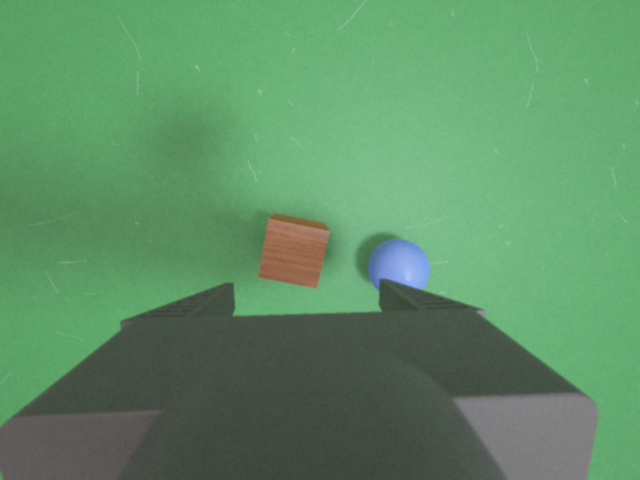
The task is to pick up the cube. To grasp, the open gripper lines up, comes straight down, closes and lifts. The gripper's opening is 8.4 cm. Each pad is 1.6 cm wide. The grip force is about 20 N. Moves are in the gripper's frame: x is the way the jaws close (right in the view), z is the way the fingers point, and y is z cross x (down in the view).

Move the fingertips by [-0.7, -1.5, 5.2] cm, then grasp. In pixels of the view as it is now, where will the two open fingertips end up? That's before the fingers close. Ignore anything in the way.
[240, 250] and [353, 248]

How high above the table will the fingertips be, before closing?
2.6 cm

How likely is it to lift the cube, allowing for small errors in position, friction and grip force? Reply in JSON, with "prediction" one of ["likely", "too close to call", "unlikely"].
{"prediction": "likely"}
